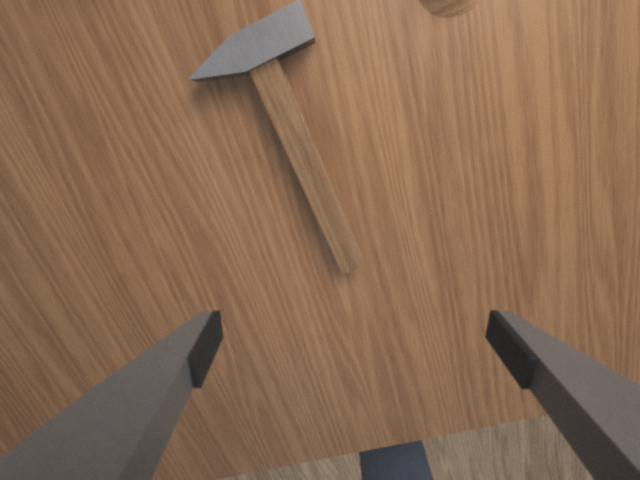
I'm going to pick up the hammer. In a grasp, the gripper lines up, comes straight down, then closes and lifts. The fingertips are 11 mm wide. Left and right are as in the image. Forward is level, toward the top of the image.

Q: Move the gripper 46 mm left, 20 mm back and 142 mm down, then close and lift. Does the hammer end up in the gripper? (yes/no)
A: no
